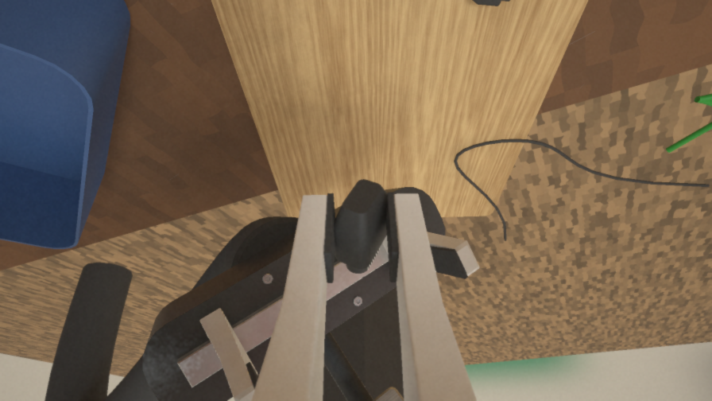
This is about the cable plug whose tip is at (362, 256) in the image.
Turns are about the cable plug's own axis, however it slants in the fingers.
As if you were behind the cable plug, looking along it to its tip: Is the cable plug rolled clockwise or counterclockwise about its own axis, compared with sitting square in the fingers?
Clockwise
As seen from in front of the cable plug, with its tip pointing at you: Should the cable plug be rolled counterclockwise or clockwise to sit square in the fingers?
Clockwise
